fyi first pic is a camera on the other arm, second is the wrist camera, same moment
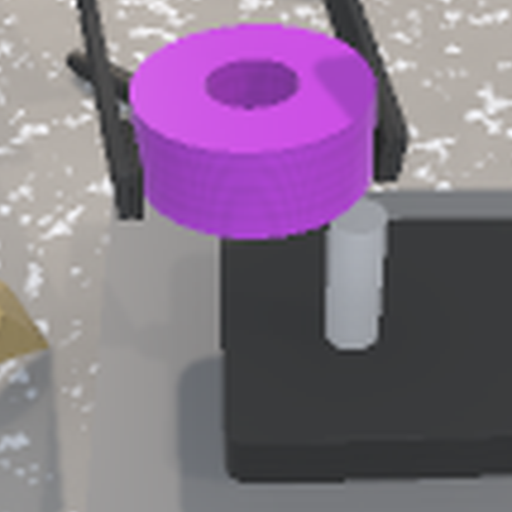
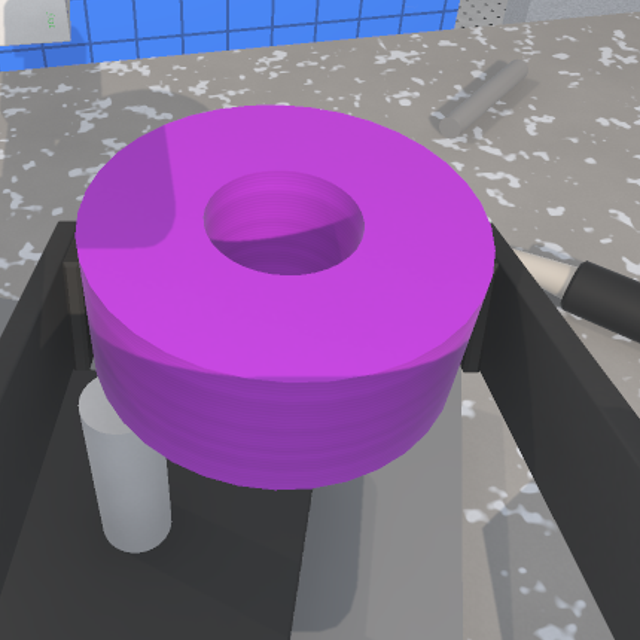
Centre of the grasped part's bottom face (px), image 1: [255, 167]
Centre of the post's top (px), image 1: [358, 215]
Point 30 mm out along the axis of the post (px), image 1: [364, 105]
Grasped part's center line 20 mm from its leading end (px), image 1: [252, 87]
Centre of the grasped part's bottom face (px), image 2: [272, 333]
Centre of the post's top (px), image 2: [119, 401]
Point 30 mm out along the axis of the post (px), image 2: [98, 256]
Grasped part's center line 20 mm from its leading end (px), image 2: [283, 226]
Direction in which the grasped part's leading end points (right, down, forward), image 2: [-0.02, 0.68, 0.73]
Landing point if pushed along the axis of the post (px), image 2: [268, 407]
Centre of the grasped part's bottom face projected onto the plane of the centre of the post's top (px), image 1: [255, 227]
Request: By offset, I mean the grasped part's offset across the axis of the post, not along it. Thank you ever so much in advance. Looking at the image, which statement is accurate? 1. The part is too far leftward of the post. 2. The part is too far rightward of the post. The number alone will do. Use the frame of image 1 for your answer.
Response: 1
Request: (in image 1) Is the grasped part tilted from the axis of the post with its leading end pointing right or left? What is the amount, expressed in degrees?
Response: Right, 1.7°
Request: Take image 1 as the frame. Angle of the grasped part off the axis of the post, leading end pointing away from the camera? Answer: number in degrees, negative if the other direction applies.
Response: -1.9
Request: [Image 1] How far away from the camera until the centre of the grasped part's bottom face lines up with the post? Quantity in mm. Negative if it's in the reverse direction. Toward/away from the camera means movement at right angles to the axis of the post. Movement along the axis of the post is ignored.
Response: 5.2
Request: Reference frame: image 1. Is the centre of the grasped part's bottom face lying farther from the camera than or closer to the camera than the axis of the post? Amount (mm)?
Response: Closer, 5.2 mm
